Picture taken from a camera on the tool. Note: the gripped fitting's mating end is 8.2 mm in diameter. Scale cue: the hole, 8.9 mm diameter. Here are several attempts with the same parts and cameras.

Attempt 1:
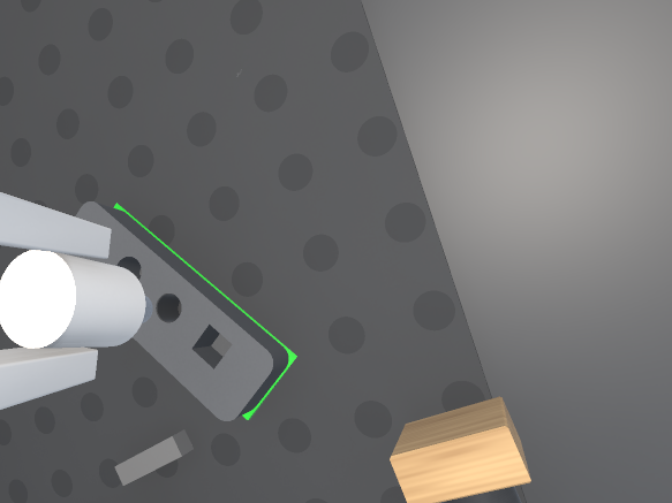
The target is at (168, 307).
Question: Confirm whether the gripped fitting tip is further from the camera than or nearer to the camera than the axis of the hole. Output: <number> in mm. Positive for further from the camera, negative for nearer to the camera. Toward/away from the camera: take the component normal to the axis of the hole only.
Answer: -1.5
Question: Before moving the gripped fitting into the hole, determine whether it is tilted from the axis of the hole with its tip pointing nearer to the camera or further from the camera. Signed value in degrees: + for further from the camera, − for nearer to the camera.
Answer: 0
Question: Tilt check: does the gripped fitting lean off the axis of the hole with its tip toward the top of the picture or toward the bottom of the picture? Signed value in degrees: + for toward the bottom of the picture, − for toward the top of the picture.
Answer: 3
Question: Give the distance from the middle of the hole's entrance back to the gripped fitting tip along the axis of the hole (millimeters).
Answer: 17.5 mm

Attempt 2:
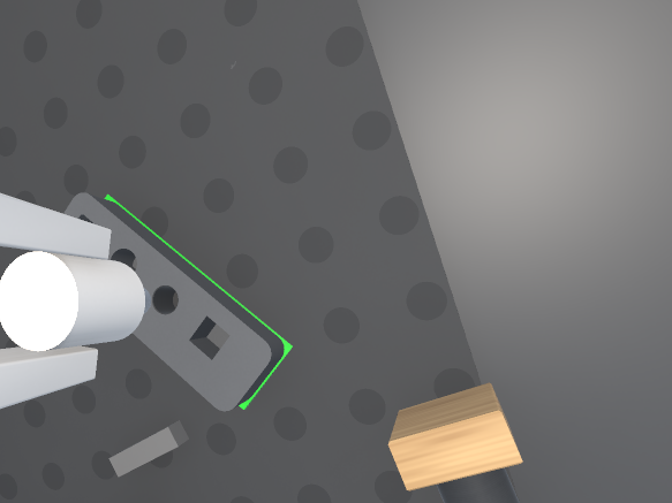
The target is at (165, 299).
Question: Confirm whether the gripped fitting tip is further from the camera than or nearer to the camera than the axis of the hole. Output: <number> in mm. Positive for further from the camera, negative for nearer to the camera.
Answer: -1.3
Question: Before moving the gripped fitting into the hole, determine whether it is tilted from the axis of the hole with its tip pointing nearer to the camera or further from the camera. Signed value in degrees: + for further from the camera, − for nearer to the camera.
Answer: -1
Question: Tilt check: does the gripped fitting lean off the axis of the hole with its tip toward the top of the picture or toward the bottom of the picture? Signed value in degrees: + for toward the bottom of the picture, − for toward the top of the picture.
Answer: 0
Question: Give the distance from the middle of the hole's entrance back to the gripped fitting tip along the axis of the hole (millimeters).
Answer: 17.7 mm

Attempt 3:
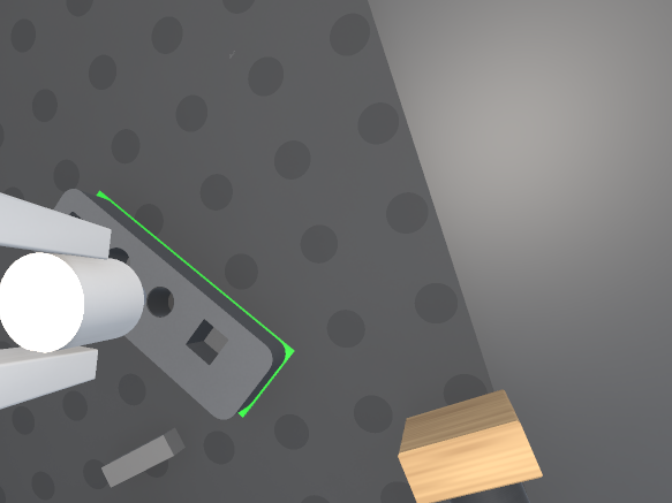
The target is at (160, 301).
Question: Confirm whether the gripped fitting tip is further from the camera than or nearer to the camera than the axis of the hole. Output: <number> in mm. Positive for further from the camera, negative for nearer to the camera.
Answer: 2.9
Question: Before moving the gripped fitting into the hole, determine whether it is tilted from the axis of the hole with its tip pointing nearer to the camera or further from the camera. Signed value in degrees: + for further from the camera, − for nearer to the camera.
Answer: 2
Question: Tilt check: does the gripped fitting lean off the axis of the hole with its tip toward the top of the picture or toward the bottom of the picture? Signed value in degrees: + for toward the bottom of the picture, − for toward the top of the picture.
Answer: -2
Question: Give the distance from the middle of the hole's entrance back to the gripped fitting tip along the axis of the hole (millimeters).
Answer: 10.0 mm

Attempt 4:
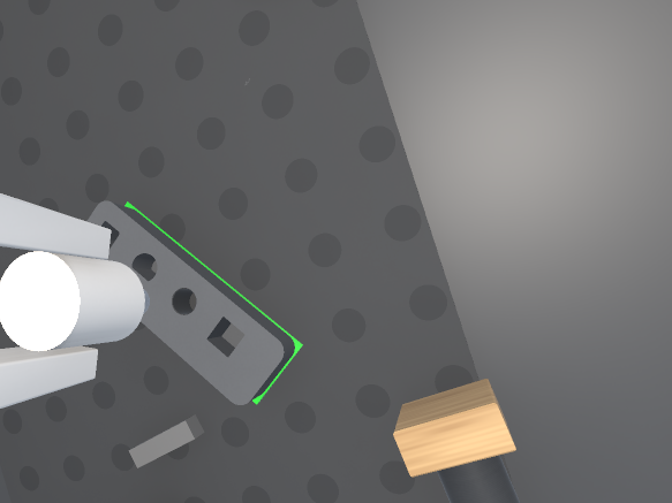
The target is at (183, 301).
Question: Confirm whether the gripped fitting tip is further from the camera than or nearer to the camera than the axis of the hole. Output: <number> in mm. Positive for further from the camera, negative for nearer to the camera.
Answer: 0.0
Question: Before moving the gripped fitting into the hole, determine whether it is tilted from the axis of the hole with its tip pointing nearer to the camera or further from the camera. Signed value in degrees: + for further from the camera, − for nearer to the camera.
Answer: 0
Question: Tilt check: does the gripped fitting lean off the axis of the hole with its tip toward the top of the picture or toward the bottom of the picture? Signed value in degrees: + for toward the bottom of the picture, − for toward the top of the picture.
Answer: 0
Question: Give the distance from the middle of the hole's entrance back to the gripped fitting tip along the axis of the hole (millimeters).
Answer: 29.5 mm

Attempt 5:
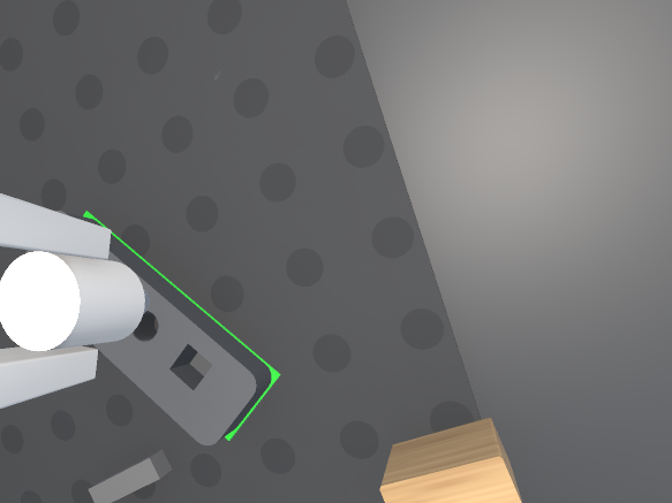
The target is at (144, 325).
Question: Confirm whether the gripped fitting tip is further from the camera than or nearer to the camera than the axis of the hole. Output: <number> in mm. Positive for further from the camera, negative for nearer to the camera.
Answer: -2.7
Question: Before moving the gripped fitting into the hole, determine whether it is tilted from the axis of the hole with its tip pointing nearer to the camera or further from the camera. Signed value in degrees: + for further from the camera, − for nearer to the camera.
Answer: 0
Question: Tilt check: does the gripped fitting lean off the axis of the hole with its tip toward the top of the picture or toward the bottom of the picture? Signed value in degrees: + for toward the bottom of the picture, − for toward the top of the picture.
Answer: 0
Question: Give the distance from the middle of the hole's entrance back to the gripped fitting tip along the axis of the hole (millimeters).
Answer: 7.5 mm
